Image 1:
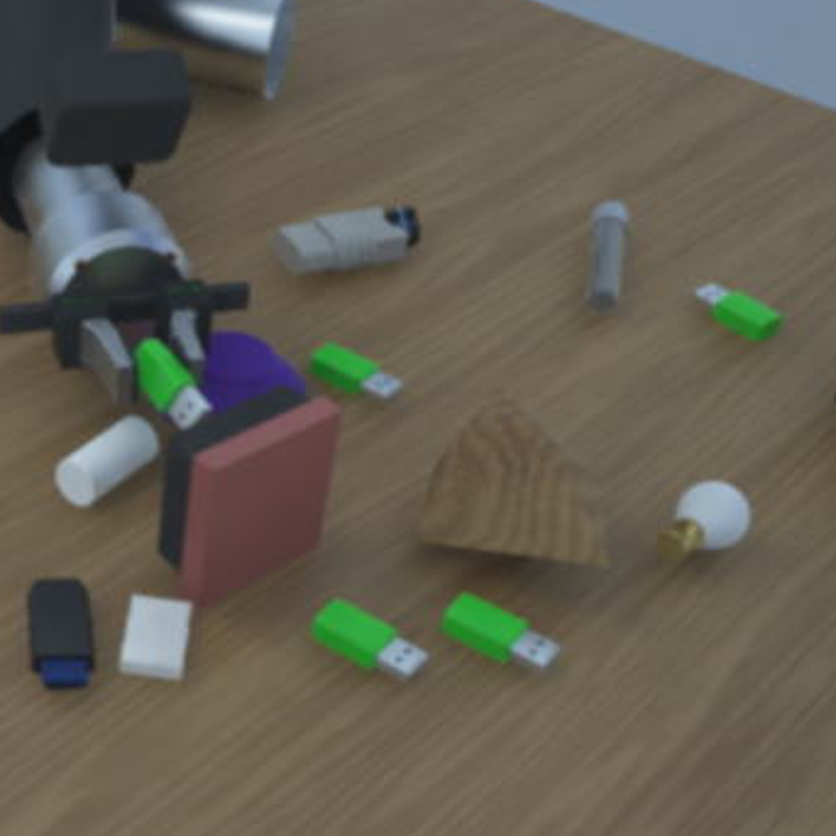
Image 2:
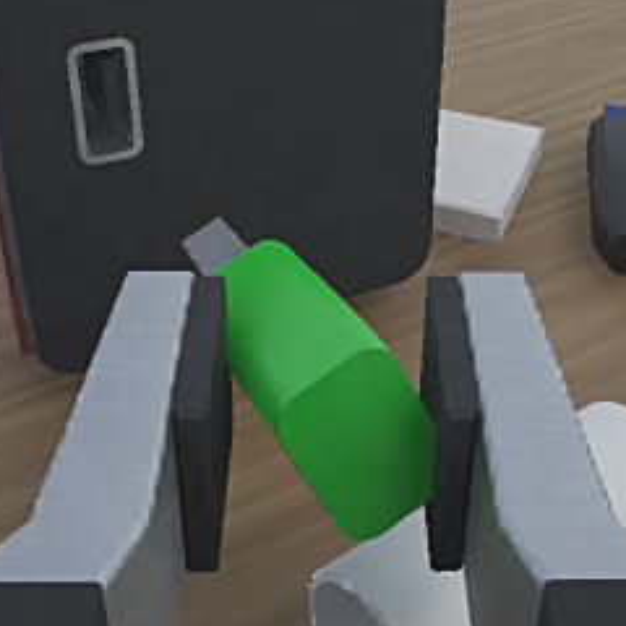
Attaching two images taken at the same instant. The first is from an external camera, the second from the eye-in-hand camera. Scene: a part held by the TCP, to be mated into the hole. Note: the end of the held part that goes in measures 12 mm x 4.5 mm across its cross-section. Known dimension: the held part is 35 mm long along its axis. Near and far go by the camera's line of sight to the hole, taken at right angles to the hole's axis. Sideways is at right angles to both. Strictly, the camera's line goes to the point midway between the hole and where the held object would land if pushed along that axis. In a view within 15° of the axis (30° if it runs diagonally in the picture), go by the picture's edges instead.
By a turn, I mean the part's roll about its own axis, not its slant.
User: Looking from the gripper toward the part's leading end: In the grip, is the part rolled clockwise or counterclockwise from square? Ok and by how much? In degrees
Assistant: counterclockwise, 29°
